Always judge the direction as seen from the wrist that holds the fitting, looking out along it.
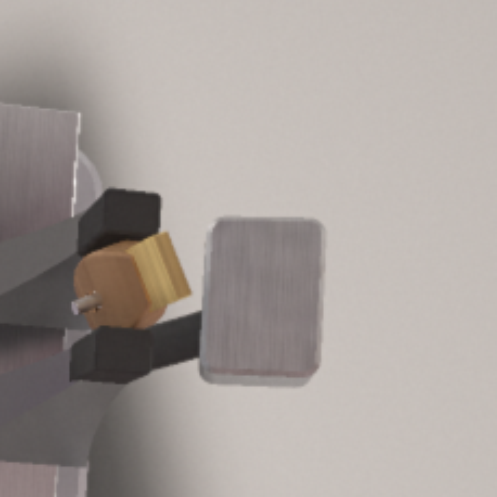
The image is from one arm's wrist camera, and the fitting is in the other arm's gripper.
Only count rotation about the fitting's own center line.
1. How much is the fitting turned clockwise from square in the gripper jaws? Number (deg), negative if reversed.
27
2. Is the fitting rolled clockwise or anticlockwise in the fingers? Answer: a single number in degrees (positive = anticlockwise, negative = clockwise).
-27
